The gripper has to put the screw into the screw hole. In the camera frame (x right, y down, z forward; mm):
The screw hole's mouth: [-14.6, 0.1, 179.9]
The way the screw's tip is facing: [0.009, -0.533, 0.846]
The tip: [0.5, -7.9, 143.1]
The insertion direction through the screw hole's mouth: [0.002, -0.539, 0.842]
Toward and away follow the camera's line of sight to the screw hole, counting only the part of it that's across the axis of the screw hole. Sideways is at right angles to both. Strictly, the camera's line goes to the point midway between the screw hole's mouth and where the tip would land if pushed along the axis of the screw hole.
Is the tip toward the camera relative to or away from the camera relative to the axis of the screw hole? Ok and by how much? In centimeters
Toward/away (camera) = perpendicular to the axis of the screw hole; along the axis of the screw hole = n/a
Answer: toward, 2.79 cm
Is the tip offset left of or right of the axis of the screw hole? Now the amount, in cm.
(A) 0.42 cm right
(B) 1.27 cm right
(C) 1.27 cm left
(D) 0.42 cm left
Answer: B
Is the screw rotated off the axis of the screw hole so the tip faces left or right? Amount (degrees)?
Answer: 0°
